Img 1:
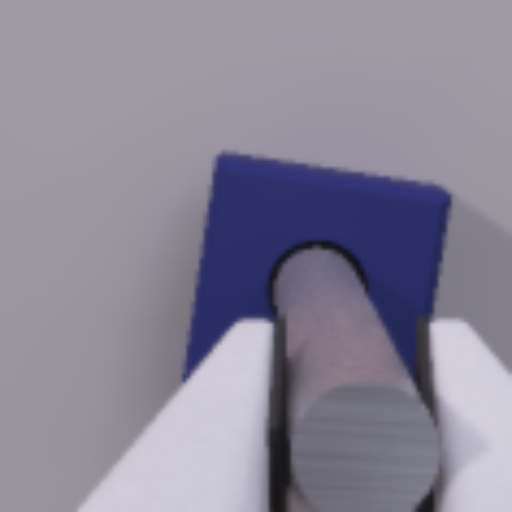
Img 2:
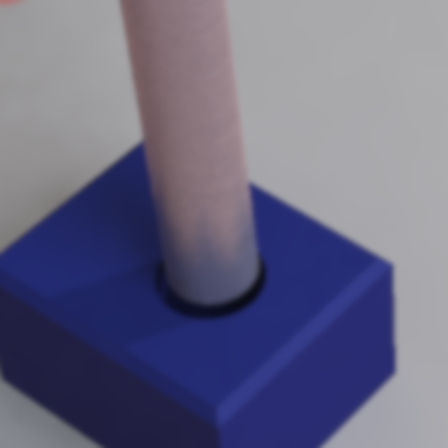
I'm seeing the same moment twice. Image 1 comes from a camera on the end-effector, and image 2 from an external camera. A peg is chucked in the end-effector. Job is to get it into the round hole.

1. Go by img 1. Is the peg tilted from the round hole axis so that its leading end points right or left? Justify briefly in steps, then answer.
Leading end at (316, 289)
50 mm back along its center line: (339, 364)
If it were straight, that would be at (320, 362)
The difference has a component of 19.3 px right
At about 11.63 px/mm, that's 19.3 / 11.63 = 1.7 mm
Its rear end leans asin(1.7 / 50) = 2° that way, so its leading end points left
Answer: left
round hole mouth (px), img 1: (317, 290)
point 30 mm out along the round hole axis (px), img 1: (319, 328)
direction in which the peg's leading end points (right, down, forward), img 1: [-0.06, -0.12, 0.99]
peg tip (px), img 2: (212, 268)
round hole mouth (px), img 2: (210, 277)
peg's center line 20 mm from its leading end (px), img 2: (193, 136)
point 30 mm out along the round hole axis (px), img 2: (187, 69)
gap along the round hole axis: 1.4 mm
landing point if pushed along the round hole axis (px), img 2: (213, 277)
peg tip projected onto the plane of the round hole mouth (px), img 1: (316, 287)

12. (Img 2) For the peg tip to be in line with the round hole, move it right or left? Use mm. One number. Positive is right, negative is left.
-0.3

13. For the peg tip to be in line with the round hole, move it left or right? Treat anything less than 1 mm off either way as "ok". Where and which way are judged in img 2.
ok

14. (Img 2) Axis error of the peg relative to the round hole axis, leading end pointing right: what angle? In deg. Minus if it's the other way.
1
